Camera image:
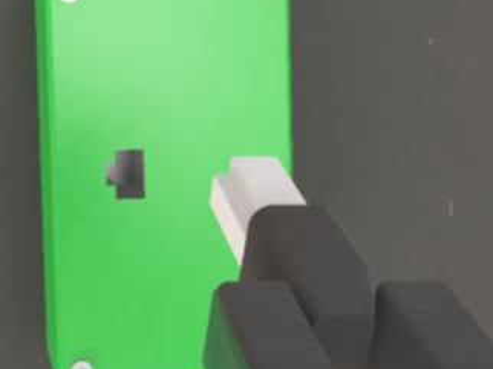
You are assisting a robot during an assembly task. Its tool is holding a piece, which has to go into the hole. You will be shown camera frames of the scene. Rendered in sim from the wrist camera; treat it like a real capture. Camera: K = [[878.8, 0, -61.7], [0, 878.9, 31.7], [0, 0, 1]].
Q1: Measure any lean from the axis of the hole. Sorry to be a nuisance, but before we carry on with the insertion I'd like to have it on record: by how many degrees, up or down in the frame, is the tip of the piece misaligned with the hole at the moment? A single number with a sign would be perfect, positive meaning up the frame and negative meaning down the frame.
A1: +21°

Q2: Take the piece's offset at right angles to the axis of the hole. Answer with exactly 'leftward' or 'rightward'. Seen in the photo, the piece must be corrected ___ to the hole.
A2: leftward

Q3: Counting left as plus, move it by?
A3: 2 mm

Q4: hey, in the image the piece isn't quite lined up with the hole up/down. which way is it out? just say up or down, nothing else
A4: up

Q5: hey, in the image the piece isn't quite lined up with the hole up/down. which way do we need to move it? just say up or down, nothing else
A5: down

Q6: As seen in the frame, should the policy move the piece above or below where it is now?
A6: Below
